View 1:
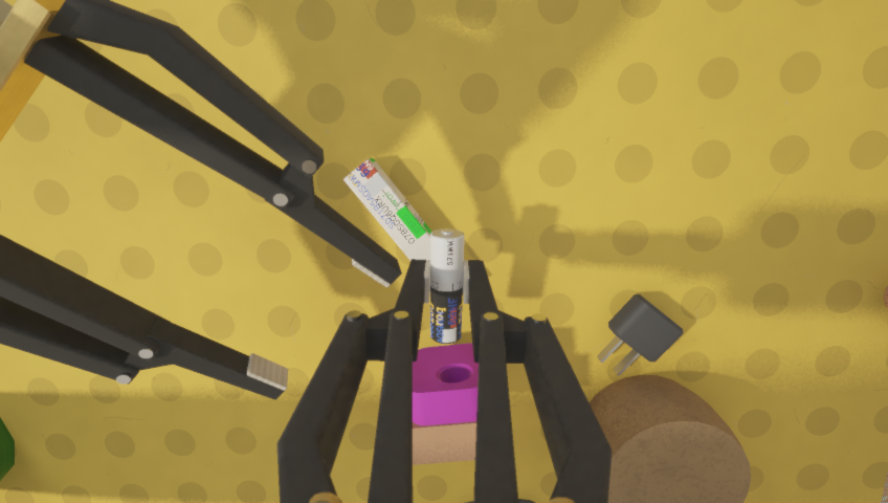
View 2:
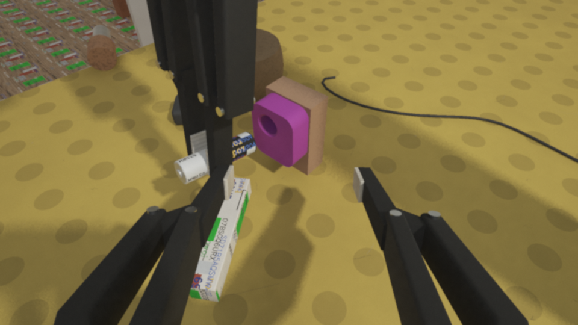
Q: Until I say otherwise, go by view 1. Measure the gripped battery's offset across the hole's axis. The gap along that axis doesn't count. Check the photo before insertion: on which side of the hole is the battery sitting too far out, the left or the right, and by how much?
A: The left, 1.9 mm

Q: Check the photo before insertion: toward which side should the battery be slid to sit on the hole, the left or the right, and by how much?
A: The right, 1.9 mm

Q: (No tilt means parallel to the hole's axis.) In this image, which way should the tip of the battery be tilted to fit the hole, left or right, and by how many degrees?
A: Right, 6.9 degrees

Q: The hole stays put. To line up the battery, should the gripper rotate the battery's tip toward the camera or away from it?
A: Rotate the tip 7.7° toward the camera.

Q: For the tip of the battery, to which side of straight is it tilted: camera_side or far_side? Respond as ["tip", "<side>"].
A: ["tip", "far_side"]

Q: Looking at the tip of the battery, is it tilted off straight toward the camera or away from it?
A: Away
